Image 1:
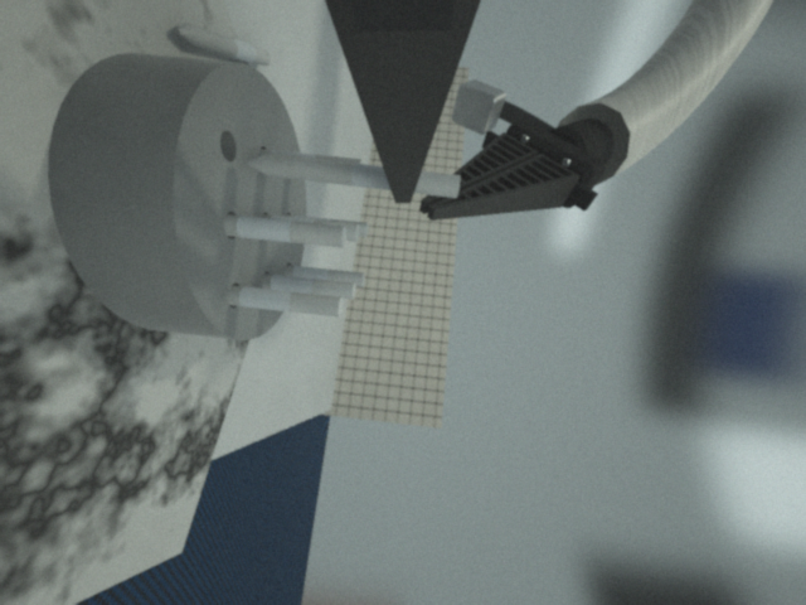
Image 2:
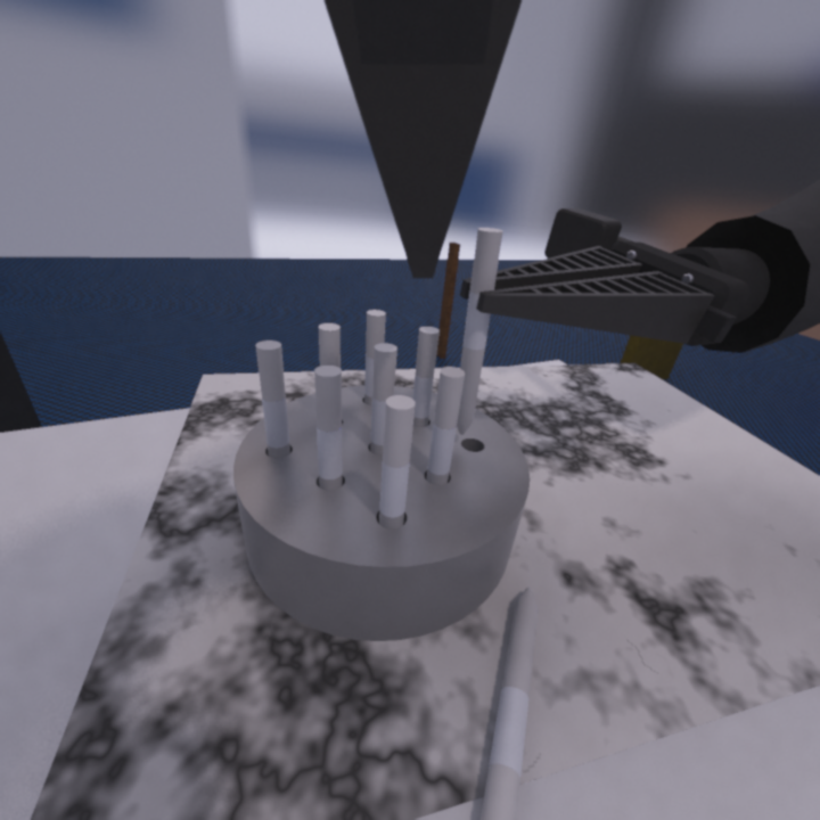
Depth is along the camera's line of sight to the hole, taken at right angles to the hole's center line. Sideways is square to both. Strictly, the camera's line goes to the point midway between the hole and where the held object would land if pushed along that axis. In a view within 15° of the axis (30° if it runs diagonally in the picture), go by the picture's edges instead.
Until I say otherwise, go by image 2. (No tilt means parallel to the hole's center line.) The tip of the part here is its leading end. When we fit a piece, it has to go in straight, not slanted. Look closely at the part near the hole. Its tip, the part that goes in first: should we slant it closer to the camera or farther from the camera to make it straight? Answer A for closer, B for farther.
A

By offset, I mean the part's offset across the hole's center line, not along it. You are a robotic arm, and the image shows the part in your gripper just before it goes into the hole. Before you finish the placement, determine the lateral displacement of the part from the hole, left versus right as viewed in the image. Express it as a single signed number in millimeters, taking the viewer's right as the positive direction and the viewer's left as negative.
-6.4 mm

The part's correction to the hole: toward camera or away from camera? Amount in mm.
Away from camera, 1.6 mm.
